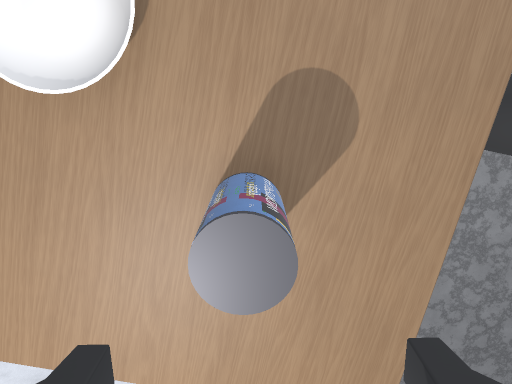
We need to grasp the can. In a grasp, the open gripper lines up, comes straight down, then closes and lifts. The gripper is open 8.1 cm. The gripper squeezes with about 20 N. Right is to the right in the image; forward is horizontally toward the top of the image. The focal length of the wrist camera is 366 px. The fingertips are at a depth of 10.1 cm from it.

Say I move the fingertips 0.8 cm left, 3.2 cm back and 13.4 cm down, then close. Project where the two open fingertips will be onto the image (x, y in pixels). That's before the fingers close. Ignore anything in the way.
(181, 262) and (305, 260)

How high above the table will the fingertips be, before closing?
10.3 cm

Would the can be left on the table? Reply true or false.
false

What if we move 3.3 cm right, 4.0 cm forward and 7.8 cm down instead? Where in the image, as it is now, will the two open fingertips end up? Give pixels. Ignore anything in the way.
(240, 170) and (418, 166)

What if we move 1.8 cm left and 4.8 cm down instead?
(113, 281) and (313, 277)

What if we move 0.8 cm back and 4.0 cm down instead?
(152, 309) and (361, 305)

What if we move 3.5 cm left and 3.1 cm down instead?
(45, 305) and (272, 301)
